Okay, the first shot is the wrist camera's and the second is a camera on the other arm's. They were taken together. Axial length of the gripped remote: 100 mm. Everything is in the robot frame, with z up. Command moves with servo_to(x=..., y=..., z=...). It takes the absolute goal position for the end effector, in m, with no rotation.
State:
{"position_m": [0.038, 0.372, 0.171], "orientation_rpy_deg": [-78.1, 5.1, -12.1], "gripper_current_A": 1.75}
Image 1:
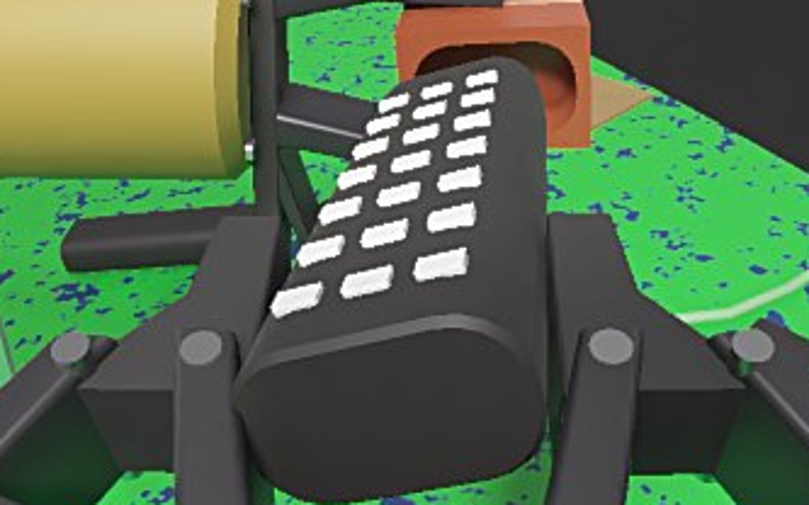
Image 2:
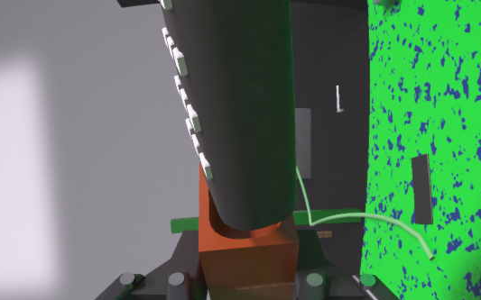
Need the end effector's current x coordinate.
0.038
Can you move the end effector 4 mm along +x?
servo_to(x=0.042, y=0.372, z=0.171)
